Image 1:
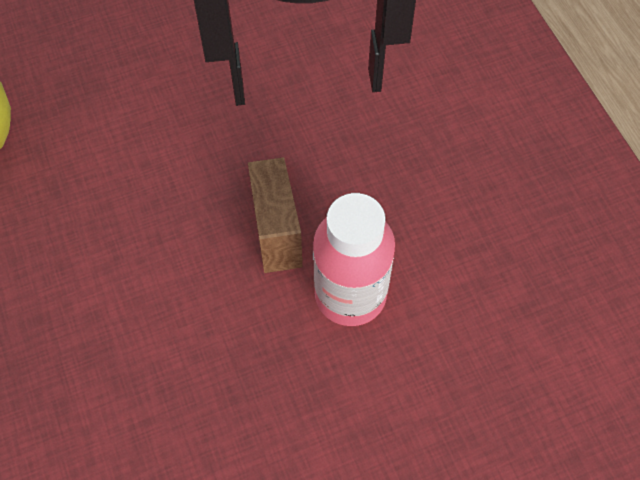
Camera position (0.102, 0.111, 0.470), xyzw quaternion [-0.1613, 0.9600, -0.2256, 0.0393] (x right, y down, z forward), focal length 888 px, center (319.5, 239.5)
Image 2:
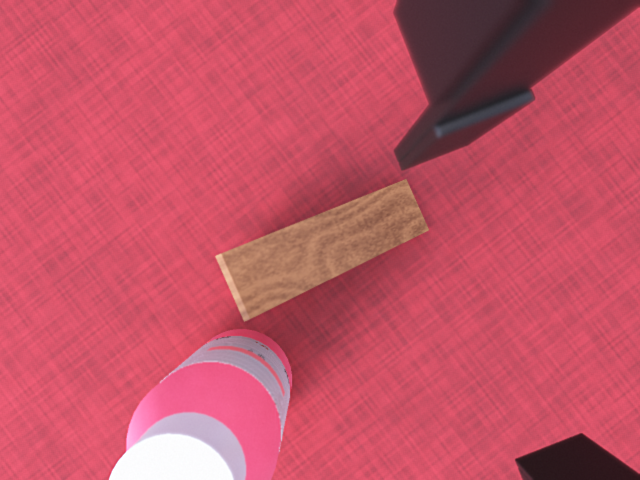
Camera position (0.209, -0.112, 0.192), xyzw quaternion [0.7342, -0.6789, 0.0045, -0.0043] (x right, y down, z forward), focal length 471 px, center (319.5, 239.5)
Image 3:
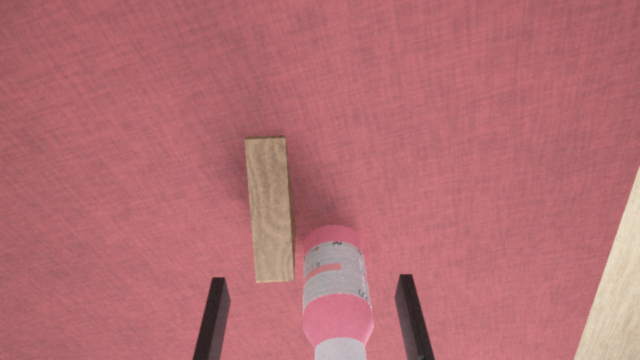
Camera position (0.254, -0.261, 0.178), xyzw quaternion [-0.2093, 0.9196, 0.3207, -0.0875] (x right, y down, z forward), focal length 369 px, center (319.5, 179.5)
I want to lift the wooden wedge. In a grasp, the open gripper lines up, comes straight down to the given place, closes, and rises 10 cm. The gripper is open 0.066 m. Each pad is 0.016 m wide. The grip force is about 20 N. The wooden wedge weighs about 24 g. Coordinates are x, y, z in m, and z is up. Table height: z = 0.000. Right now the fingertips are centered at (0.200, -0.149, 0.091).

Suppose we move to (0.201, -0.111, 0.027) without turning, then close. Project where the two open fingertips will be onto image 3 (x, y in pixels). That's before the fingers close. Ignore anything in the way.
(224, 230) and (337, 229)

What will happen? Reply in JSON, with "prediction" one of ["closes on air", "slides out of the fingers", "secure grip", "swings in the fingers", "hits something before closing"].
{"prediction": "secure grip"}
